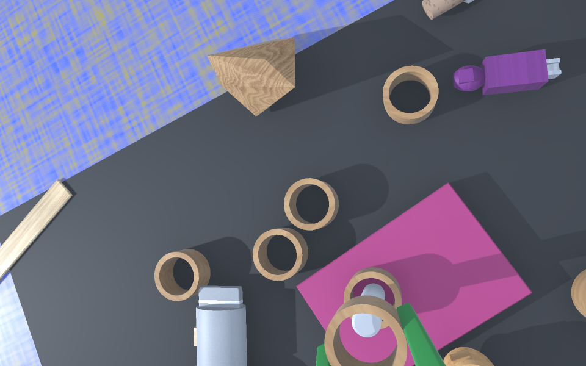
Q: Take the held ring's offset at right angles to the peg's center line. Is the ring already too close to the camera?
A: No
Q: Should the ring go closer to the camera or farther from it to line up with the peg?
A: Closer
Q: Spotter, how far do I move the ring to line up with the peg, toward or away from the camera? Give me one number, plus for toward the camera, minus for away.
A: +1 mm
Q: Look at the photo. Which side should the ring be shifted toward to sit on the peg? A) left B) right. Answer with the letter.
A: A
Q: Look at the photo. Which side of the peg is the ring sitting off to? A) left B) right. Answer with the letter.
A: B
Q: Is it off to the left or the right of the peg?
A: right
